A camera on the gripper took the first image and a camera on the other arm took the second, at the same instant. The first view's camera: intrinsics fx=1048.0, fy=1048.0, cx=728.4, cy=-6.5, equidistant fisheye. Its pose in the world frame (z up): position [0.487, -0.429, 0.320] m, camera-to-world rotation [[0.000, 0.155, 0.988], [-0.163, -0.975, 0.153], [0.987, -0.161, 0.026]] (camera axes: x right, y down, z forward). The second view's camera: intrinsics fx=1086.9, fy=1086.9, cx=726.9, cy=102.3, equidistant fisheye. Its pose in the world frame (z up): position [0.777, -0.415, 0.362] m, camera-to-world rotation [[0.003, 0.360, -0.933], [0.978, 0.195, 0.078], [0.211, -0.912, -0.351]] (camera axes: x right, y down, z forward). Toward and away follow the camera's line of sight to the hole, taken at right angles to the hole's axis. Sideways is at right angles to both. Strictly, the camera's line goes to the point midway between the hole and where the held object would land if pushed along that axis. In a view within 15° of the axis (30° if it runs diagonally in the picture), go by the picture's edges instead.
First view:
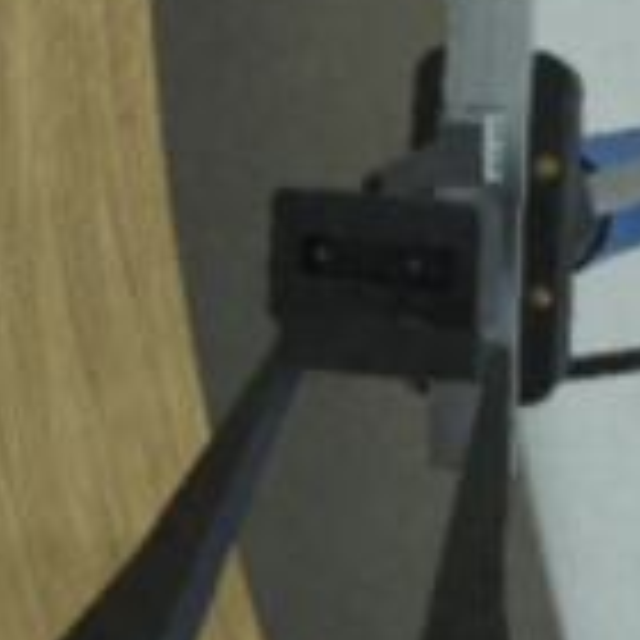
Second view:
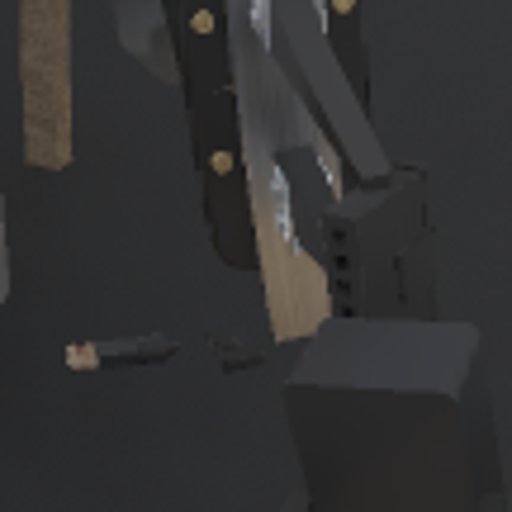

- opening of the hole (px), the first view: [375, 261]
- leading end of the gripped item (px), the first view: [425, 361]
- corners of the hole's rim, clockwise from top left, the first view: [298, 231], [459, 248], [457, 291], [297, 273]
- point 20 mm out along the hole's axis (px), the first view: [334, 273]
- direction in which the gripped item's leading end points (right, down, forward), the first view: [0.06, 0.40, 0.91]
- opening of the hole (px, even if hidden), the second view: [421, 423]
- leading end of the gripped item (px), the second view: [345, 300]
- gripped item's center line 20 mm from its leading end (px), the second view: [410, 248]
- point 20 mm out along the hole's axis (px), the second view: [451, 345]
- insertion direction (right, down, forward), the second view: [0.00, 0.37, -0.93]
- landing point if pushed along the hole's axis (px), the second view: [319, 347]
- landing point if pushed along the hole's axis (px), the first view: [445, 347]
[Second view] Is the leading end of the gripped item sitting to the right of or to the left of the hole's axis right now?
left
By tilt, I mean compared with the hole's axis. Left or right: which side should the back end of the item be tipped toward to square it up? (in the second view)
Left
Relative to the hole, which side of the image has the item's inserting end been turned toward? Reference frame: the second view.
Left
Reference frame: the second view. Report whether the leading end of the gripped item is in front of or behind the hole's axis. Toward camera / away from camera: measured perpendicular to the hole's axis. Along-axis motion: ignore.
in front
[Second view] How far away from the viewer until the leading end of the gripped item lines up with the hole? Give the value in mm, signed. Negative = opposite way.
4.6
